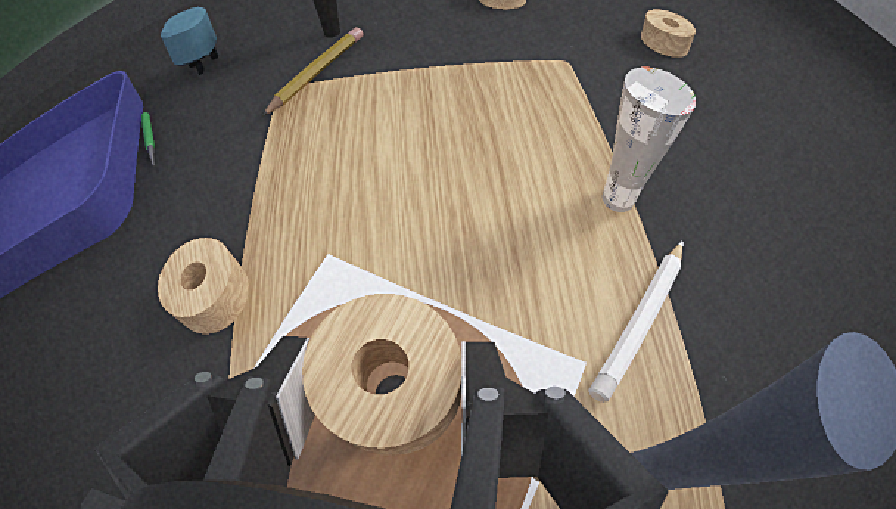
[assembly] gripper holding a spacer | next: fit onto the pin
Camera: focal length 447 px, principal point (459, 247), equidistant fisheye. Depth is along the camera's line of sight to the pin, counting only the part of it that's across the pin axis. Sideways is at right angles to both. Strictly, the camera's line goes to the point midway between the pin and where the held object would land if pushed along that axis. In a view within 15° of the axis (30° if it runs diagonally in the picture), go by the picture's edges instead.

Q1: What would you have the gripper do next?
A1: It's lined up and straight, so push it straight on.
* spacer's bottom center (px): (391, 386)
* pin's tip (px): (394, 393)
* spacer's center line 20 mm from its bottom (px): (380, 367)
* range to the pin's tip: 14.9 cm
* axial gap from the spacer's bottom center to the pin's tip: 9.5 mm
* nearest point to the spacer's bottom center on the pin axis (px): (389, 386)
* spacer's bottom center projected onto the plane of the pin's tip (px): (396, 393)
